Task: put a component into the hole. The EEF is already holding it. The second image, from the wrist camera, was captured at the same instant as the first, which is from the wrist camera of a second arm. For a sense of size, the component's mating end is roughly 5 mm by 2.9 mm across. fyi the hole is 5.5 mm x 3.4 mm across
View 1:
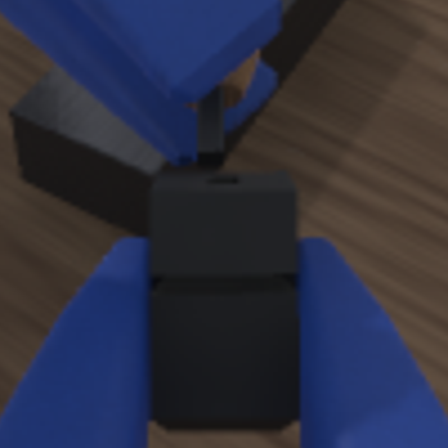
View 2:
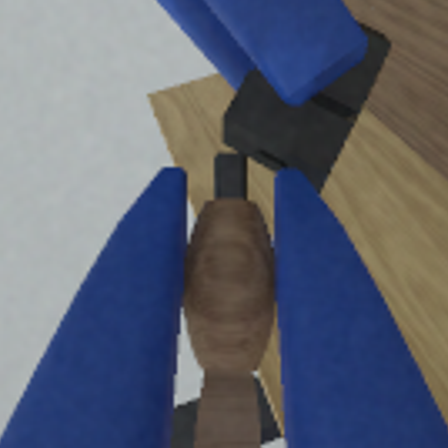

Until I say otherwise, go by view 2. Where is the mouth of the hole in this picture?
[272, 158]

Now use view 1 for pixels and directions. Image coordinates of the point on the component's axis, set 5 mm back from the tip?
[210, 115]

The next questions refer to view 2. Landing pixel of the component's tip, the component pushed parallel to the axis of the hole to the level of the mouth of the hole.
[240, 137]

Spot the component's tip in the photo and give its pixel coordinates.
[231, 153]

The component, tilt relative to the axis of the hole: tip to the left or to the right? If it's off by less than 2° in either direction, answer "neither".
Left

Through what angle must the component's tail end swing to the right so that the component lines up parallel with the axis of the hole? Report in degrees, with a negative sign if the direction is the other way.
-28

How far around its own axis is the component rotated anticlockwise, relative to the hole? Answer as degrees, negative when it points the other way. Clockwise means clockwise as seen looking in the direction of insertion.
0

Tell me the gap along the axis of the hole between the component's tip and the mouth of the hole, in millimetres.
2.8

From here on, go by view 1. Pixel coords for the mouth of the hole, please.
[223, 180]

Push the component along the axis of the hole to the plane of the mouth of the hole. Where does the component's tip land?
[210, 187]

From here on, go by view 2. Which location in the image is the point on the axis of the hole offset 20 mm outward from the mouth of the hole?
[206, 282]

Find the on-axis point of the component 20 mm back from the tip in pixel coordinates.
[229, 299]

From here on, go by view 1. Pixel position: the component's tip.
[210, 159]

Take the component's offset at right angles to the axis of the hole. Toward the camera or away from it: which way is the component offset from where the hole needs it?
Toward

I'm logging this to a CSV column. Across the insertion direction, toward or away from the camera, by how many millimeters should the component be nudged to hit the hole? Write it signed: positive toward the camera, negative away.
-5.5
